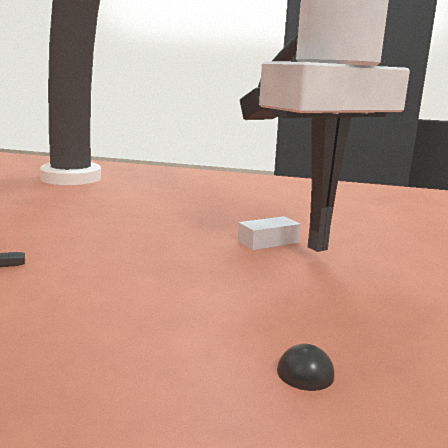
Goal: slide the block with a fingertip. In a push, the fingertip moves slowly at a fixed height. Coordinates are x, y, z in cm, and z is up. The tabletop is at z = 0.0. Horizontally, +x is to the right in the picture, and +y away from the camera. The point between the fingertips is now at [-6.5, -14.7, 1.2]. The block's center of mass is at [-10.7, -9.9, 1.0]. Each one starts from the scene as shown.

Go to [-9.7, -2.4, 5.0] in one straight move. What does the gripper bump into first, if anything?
Nothing

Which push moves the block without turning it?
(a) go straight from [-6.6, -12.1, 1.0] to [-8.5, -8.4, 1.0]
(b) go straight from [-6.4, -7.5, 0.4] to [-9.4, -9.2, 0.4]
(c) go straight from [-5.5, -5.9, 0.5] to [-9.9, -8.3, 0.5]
(b)

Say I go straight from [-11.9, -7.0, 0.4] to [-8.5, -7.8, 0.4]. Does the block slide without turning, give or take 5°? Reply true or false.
false
